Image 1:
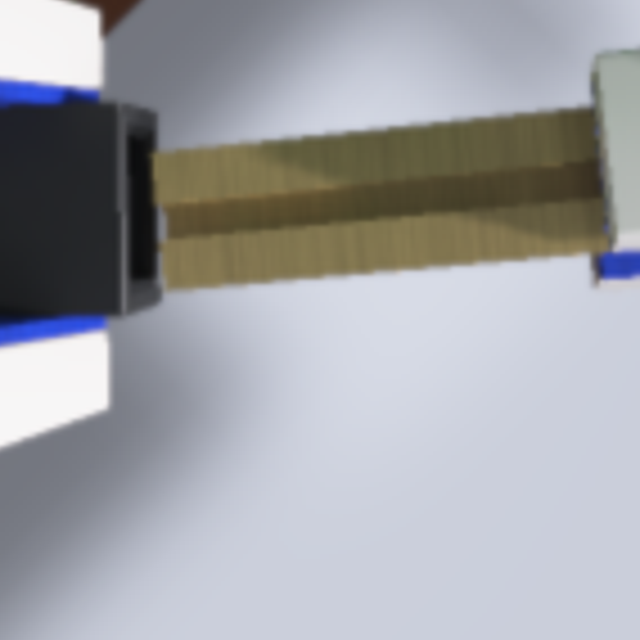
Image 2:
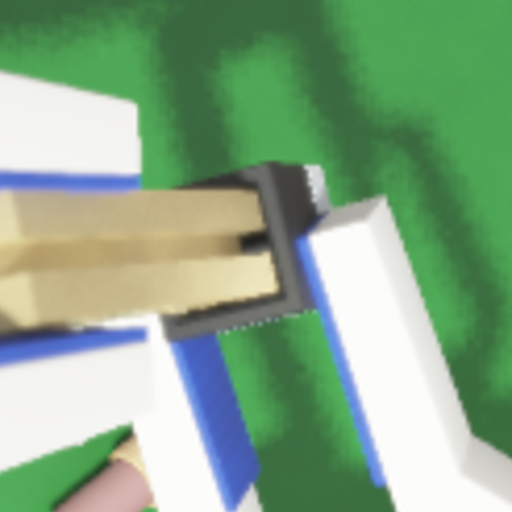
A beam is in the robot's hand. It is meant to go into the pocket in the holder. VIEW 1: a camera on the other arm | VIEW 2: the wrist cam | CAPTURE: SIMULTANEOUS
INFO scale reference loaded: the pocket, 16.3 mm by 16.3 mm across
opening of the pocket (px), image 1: [143, 208]
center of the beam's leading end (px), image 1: [168, 223]
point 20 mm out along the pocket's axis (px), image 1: [325, 204]
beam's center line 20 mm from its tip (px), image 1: [351, 206]
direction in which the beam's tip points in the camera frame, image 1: [-0.97, 0.10, 0.23]
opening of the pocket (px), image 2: [215, 254]
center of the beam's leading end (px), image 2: [220, 251]
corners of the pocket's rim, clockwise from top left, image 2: [152, 215], [252, 187], [279, 294], [178, 319]
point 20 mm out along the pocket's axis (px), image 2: [169, 257]
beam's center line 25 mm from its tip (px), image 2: [148, 256]
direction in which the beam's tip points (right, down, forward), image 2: [0.45, -0.04, 0.89]
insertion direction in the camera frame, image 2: [0.38, -0.03, 0.93]
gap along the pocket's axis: 2.9 mm
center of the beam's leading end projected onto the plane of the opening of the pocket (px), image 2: [226, 251]
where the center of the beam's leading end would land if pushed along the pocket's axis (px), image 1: [143, 224]
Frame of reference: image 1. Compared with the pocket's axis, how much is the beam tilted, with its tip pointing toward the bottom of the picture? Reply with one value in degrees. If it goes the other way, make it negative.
4
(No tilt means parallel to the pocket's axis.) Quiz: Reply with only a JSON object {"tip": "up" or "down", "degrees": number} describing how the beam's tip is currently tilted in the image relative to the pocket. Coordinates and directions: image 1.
{"tip": "down", "degrees": 4}
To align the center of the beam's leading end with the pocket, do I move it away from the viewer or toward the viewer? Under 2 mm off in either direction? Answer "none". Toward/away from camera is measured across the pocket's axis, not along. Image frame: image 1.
none
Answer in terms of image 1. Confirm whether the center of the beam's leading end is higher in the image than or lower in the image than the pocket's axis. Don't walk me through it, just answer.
lower
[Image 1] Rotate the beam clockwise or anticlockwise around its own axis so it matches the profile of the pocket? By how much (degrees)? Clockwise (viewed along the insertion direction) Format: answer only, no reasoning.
2° anticlockwise
